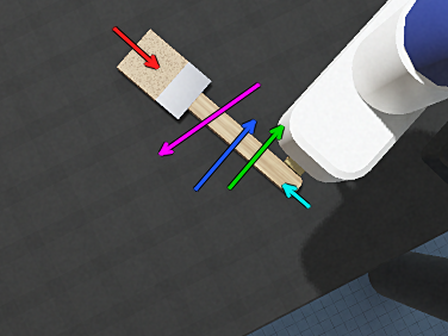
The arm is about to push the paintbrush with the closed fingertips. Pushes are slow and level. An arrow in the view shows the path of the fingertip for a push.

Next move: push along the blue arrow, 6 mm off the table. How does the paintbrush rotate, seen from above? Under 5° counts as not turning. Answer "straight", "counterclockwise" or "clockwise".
counterclockwise
